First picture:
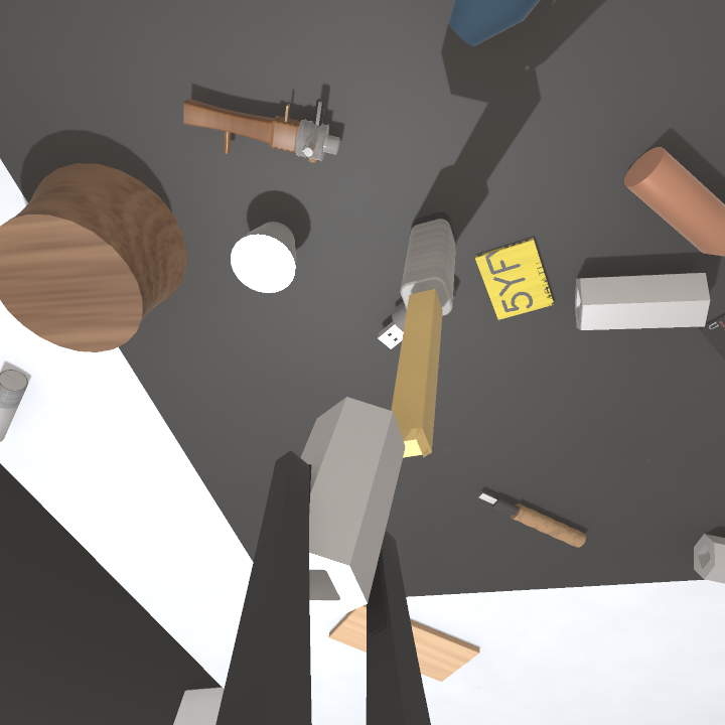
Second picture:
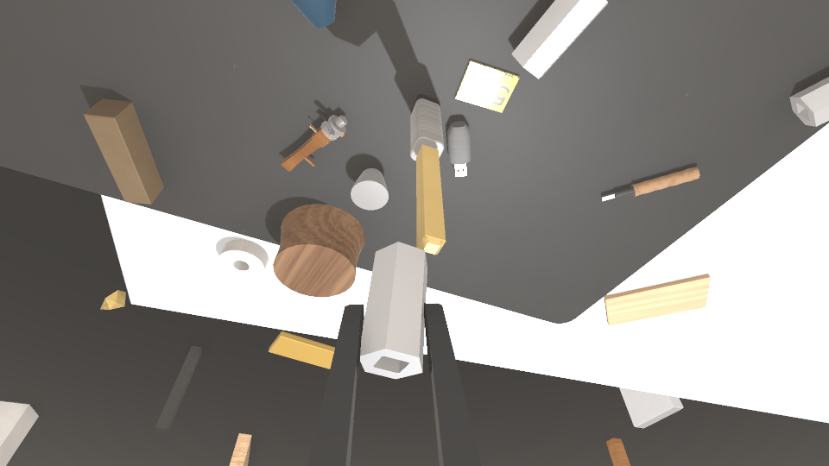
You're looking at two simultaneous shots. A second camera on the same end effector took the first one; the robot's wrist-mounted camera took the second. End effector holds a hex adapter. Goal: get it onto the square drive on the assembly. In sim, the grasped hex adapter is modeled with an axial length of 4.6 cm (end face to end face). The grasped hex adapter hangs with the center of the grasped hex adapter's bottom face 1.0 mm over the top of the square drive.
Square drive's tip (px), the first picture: (409,448)
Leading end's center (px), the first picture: (361,431)
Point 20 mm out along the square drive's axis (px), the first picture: (402,509)
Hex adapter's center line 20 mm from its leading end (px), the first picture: (342,490)
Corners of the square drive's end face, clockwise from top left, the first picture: (390,440), (419,435), (427,456), (399,461)
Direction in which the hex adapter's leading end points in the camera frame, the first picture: [0.21, -0.59, 0.78]
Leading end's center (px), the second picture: (402,259)
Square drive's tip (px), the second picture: (431,248)
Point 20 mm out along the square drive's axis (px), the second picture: (433,287)
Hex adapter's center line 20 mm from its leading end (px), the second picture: (397,300)
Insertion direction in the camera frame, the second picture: [0.01, -0.69, 0.73]
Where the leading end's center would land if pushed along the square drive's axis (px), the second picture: (402,257)
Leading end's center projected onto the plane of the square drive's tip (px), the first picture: (361,429)
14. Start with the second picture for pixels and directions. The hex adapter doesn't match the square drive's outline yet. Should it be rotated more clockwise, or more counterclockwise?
It should be rotated more counterclockwise.
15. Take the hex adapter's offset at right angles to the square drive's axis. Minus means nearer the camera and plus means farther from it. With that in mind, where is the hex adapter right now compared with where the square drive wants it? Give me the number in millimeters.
+5.6 mm
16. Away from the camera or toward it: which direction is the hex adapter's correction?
Toward the camera.
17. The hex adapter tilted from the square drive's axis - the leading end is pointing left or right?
Right
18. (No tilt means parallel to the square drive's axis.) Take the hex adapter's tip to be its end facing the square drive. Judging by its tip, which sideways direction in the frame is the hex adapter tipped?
Right
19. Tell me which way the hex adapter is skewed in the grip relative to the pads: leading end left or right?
Right
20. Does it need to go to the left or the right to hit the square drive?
right
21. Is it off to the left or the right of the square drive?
left
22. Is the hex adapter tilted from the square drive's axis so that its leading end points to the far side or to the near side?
Near side
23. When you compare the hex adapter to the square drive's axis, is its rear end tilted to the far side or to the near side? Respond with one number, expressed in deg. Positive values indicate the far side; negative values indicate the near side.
3.1
